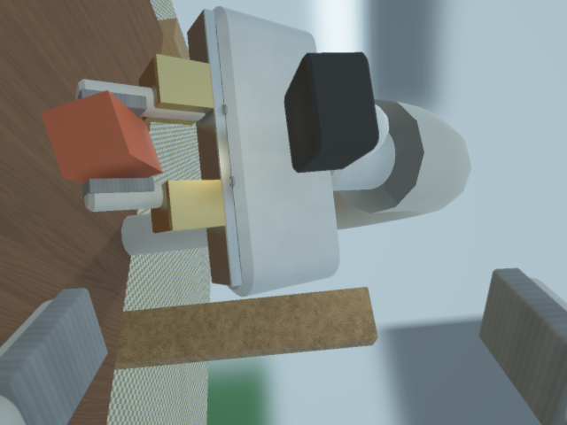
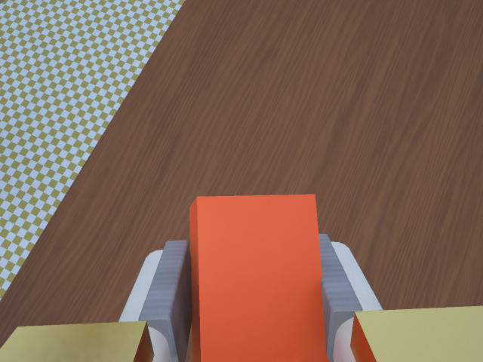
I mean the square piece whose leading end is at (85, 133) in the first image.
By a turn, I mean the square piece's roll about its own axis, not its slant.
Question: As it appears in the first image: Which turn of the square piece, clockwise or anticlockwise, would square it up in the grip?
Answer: Clockwise

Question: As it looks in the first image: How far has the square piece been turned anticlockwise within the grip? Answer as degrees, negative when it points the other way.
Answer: 14

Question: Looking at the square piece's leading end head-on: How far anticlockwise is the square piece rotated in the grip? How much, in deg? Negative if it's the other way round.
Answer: 14
